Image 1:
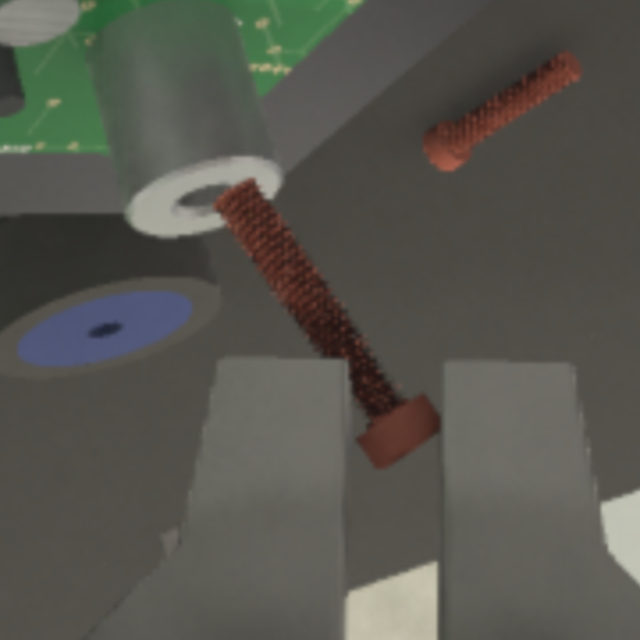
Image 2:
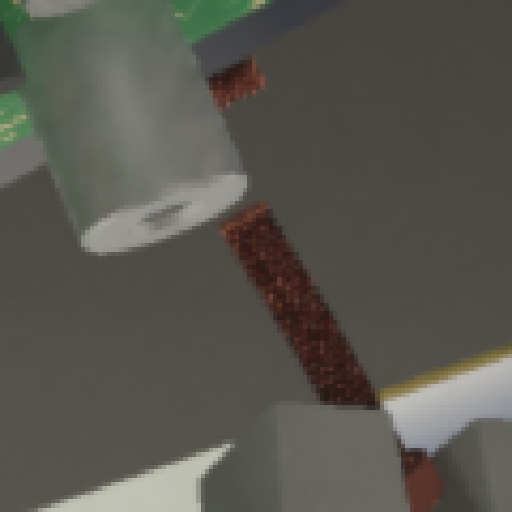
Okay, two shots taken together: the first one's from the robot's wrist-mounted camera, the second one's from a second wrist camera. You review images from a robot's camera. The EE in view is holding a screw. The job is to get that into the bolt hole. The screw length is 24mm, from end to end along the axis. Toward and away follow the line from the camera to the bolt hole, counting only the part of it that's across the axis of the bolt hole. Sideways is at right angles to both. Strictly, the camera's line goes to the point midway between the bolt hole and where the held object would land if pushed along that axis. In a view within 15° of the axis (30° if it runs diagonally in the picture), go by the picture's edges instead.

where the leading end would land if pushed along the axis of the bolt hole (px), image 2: (227, 180)
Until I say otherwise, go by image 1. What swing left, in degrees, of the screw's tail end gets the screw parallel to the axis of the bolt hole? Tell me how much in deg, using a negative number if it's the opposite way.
18.2
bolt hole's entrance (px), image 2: (166, 218)
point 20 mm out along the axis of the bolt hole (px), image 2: (268, 488)
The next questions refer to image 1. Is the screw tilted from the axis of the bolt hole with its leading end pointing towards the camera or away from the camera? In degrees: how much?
11.4 degrees towards
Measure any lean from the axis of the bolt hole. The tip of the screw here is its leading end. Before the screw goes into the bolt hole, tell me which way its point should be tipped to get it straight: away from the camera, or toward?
Away
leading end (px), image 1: (233, 191)
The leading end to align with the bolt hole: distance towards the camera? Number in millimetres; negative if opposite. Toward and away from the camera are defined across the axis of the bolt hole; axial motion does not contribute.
-6
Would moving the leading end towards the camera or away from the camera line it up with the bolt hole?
away
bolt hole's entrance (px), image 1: (206, 201)
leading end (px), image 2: (241, 213)
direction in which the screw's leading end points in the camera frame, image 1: [-0.57, -0.82, -0.09]
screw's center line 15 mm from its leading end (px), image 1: (347, 354)
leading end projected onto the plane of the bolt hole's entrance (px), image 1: (225, 163)
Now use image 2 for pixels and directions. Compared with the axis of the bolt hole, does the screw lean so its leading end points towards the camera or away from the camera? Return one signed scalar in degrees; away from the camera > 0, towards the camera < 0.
-19.1
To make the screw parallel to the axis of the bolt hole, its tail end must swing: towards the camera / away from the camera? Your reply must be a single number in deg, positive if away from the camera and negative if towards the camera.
-19.1
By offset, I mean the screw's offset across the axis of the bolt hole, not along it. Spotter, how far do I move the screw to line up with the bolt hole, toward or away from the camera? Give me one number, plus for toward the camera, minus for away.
-4 mm
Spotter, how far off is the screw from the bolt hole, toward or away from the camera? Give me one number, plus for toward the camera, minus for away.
+4 mm
